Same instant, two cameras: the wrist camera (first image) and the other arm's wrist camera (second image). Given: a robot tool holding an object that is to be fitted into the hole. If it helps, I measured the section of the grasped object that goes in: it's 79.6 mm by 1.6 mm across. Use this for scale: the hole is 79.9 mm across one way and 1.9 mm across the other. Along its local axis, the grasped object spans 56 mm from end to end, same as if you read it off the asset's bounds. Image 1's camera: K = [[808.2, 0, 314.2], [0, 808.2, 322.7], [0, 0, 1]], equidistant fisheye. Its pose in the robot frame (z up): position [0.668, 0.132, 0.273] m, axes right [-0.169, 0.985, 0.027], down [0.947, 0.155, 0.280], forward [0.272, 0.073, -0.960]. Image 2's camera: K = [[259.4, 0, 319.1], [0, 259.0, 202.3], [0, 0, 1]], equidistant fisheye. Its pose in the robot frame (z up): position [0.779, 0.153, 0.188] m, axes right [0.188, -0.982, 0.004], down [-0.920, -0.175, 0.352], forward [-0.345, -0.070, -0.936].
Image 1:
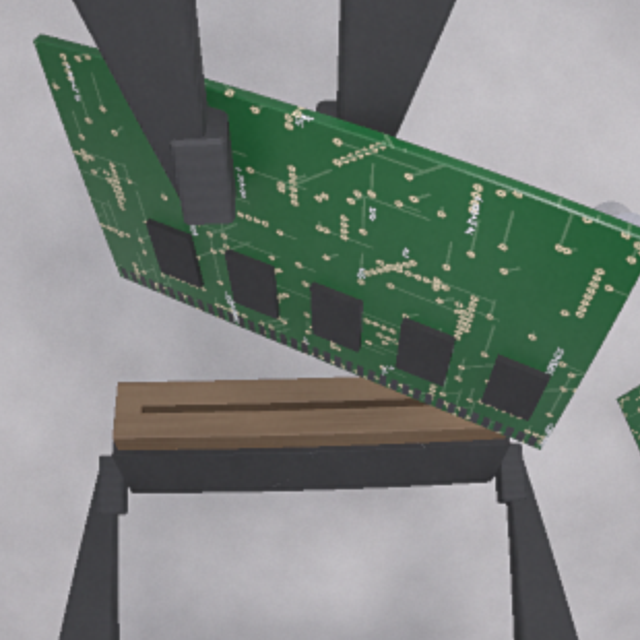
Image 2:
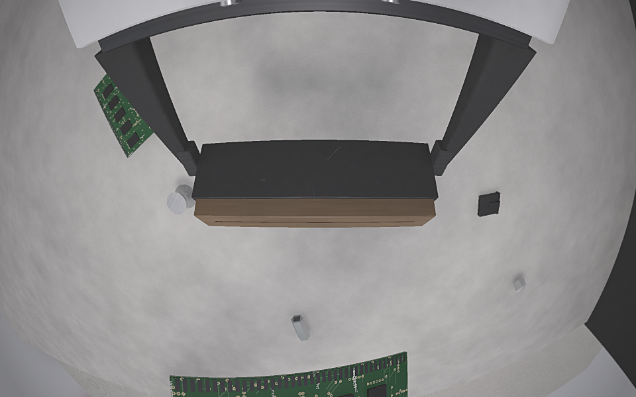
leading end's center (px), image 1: x=319, y=355
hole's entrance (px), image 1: x=310, y=405
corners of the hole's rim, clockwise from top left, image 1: x=147, y=404, x=472, y=395, x=473, y=402, x=147, y=412
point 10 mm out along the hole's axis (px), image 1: x=311, y=384
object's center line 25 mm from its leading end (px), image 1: x=315, y=271
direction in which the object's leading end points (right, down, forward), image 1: [0.02, 0.51, 0.86]
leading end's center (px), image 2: x=309, y=371
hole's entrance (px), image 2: x=314, y=222
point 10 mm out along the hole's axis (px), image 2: x=314, y=248
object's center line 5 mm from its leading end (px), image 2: x=310, y=386
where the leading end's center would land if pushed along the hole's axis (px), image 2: x=310, y=208
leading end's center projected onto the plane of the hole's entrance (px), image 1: x=316, y=473
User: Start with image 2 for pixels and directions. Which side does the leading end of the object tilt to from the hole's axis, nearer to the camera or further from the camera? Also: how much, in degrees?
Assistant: further, 3 degrees
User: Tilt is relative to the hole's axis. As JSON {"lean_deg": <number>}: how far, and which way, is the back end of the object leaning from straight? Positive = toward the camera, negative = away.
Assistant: {"lean_deg": 3}
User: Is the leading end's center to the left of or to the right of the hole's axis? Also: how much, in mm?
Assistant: left, 1.2 mm
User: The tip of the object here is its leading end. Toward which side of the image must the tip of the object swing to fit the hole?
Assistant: Right
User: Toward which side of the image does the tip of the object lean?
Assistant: Left
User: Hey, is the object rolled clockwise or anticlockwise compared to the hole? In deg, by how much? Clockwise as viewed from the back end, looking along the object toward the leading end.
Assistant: clockwise, 28 degrees
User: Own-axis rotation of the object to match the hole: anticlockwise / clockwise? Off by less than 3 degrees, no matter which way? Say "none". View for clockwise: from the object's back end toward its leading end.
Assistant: anticlockwise
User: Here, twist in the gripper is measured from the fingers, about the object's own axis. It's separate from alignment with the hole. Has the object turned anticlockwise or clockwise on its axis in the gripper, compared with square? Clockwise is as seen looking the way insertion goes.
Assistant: clockwise
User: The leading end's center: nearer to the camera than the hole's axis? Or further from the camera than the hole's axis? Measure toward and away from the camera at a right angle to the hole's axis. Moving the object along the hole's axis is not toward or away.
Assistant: nearer
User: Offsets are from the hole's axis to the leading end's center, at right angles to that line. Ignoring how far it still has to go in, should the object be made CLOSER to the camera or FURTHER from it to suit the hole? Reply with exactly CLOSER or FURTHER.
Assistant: FURTHER
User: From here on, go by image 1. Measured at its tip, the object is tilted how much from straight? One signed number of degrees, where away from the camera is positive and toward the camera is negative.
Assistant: +3°
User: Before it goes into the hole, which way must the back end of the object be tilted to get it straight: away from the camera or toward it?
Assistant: The back end must be tilted 3° away from the camera.
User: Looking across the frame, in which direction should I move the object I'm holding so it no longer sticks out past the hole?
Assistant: To the left.
